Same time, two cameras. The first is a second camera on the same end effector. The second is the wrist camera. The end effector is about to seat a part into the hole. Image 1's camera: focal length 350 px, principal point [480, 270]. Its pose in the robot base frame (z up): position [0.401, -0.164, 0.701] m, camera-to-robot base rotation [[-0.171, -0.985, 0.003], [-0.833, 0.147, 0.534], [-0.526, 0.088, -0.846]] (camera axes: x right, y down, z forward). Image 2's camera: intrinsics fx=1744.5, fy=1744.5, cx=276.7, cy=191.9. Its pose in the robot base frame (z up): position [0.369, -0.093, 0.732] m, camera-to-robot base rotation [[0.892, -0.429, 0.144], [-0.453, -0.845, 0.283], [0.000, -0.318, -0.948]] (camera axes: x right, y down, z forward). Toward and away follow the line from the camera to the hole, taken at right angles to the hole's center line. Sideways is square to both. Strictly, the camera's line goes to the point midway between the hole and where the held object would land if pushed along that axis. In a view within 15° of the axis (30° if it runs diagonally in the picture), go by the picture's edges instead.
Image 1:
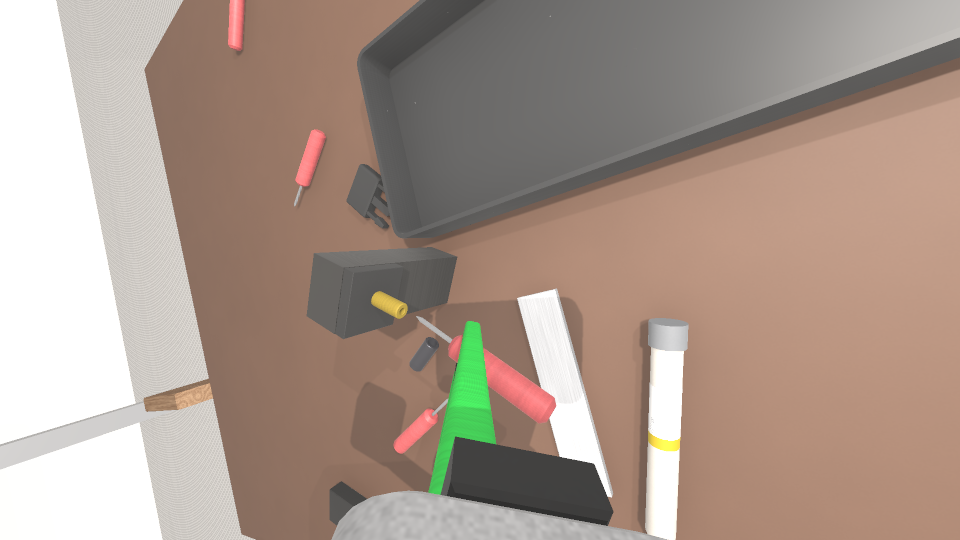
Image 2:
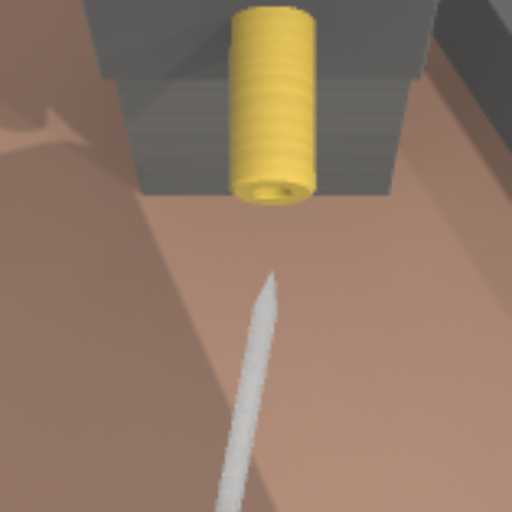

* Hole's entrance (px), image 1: [402, 311]
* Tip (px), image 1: [416, 316]
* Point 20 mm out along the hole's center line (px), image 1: [437, 329]
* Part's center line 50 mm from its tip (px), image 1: [511, 385]
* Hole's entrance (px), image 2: [272, 193]
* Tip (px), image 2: [272, 273]
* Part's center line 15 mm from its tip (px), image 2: [239, 447]
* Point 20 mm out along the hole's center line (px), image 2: [272, 426]
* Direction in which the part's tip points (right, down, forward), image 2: [0.18, -0.95, 0.26]
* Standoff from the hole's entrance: 6.5 mm
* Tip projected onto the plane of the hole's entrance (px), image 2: [272, 201]
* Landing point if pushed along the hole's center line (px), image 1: [405, 310]

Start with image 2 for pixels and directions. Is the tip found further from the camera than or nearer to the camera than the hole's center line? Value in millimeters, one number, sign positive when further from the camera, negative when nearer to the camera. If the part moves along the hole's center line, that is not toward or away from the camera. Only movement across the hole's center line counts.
2.1

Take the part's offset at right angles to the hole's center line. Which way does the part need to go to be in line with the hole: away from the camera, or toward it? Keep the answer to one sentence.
It needs to go toward the camera.

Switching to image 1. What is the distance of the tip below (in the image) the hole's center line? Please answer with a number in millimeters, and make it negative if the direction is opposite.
-1.0
